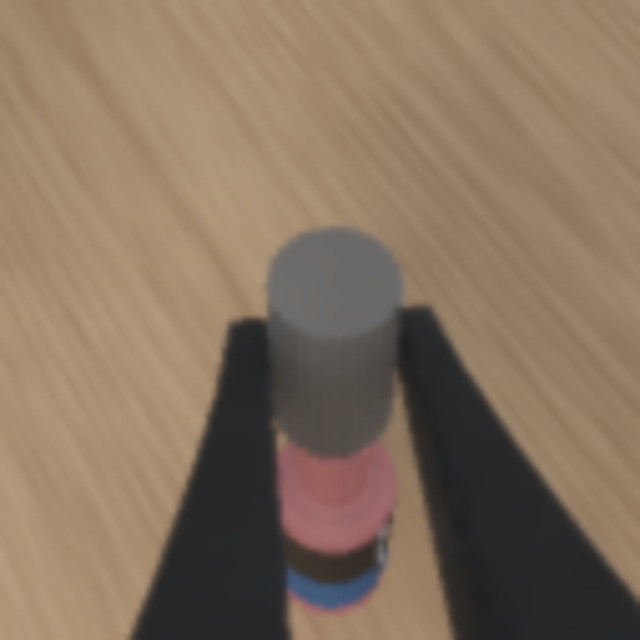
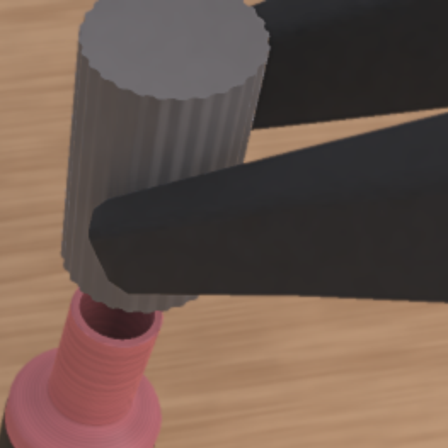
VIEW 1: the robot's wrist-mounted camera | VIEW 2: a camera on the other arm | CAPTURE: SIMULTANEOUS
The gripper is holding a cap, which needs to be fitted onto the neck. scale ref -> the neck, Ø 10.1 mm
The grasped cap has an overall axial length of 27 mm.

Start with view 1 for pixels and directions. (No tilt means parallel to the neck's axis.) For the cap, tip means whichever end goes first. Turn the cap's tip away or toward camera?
away
